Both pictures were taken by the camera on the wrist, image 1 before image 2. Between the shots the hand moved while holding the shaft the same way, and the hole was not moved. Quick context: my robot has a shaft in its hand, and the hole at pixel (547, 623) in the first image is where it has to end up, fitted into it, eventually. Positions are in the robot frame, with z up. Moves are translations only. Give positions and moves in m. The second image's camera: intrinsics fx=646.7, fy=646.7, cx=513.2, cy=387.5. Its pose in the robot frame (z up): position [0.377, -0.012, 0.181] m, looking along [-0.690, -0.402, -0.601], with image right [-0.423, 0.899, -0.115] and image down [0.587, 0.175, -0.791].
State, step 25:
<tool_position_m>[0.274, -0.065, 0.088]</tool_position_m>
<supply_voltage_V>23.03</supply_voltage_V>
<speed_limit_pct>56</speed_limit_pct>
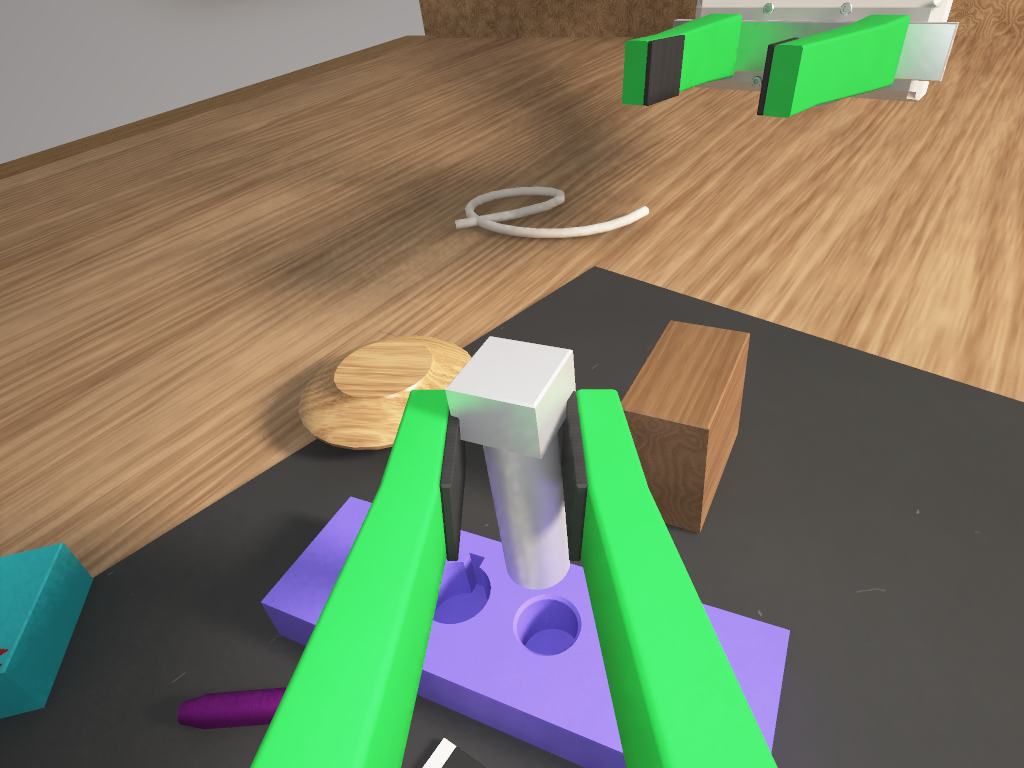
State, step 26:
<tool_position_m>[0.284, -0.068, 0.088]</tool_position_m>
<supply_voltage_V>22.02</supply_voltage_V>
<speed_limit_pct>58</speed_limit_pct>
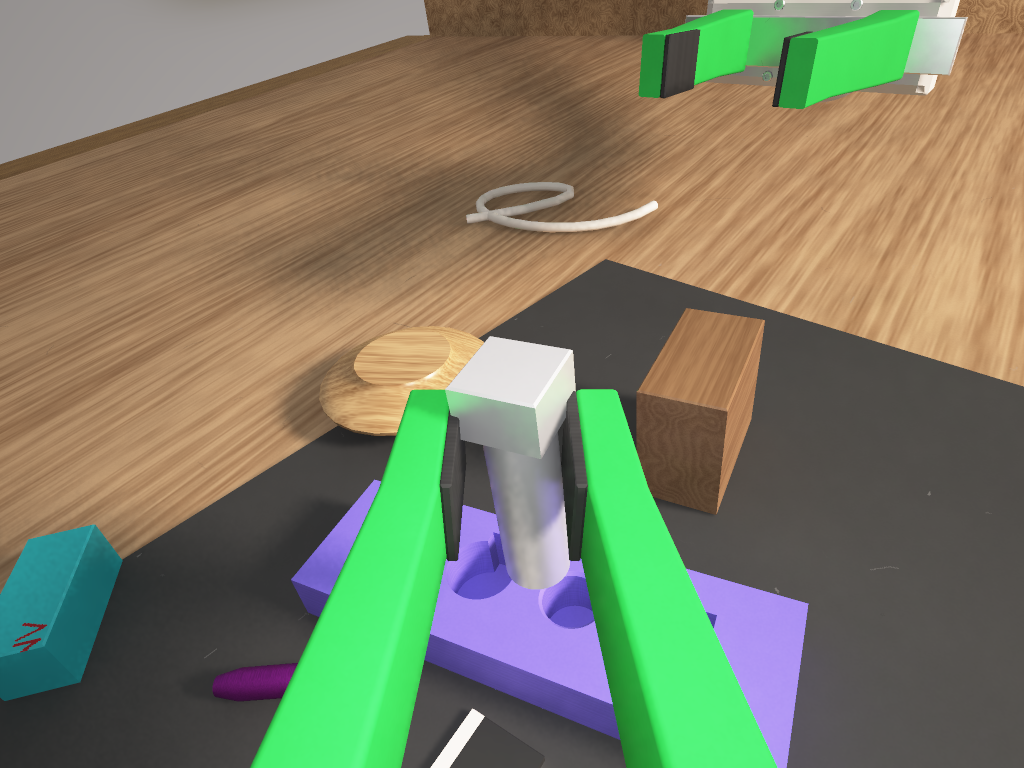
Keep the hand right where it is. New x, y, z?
[0.284, -0.068, 0.088]
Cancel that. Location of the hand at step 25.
[0.274, -0.065, 0.088]
